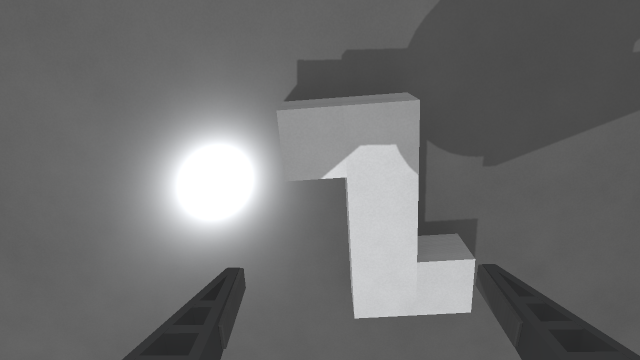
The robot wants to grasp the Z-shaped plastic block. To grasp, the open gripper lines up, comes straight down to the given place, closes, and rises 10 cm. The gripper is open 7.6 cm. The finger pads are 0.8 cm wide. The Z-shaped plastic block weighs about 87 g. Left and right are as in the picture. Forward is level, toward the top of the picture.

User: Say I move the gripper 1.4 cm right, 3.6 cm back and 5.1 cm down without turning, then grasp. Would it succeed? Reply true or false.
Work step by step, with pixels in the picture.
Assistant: Open fingertips: [299, 277] and [453, 275]
Their height above the table: 0.7 cm
Way in: a finger hits the Z-shaped plastic block at [464, 302].
Answer: false
